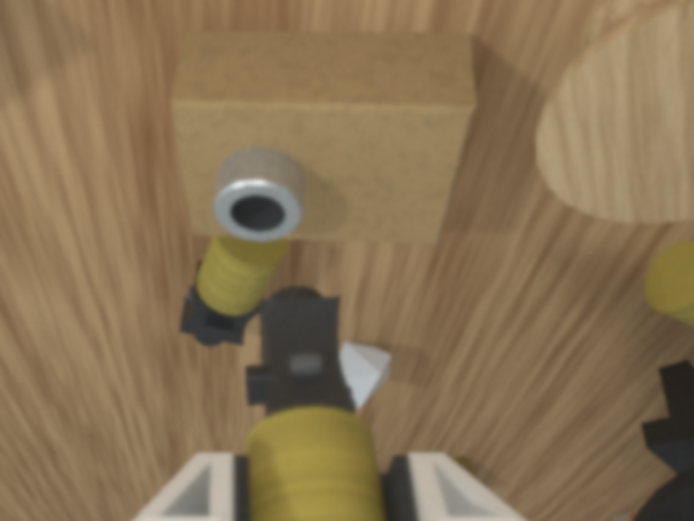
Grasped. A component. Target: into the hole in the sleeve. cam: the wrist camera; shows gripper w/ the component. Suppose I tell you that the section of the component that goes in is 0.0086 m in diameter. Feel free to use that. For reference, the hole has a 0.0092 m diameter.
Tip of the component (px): [295, 305]
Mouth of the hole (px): [257, 213]
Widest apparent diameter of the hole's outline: 56 px
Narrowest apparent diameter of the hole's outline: 37 px
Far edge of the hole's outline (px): [256, 231]
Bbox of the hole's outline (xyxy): [229, 194, 285, 232]
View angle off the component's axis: 50°
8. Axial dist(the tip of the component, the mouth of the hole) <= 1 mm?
No
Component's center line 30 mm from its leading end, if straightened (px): [281, 516]
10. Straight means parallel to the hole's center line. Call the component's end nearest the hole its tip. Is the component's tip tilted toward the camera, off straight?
No.
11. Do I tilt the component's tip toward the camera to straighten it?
Yes.
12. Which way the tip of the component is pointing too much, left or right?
It points too much to the left.
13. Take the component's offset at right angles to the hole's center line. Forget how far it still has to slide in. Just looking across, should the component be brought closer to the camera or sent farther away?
farther away
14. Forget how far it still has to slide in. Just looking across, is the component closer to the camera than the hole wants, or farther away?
closer
